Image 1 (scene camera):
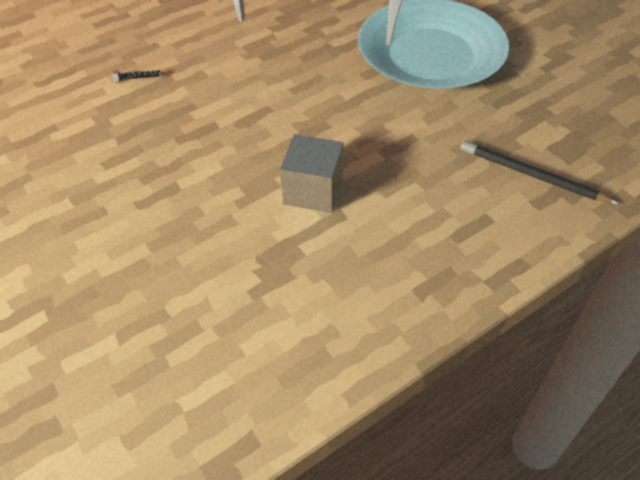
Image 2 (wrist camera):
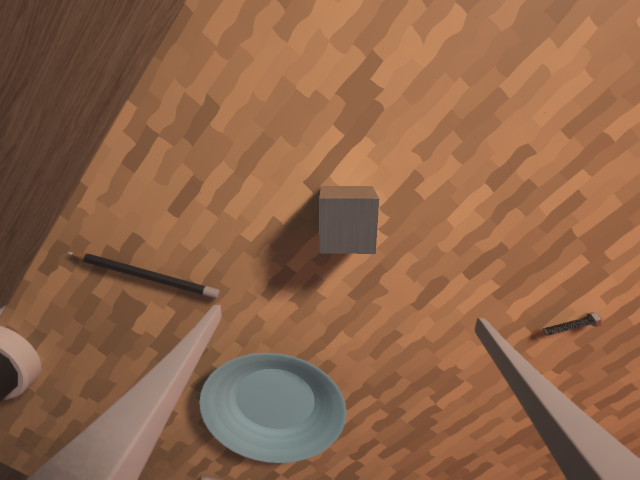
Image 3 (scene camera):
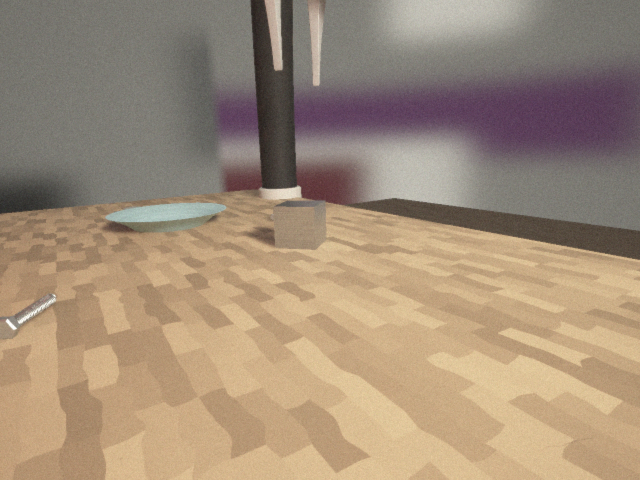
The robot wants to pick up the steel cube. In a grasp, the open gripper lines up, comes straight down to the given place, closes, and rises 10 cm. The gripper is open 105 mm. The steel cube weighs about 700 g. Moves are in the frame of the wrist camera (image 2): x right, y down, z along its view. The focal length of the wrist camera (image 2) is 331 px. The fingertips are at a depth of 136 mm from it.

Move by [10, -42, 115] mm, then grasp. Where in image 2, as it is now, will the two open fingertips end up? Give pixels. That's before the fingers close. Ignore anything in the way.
[279, 223] and [417, 229]

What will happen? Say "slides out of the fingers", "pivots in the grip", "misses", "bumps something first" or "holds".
misses

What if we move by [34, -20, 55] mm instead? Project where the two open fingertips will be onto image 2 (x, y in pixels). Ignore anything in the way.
[307, 256] and [490, 265]

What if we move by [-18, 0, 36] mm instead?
[207, 295] and [408, 305]

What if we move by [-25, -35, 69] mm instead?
[213, 230] and [382, 238]

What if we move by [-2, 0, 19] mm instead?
[228, 302] and [451, 313]

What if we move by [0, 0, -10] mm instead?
[213, 316] and [487, 330]

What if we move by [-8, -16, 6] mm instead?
[207, 270] and [450, 282]

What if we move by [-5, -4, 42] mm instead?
[235, 286] and [430, 296]

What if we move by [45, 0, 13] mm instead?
[328, 304] and [561, 316]
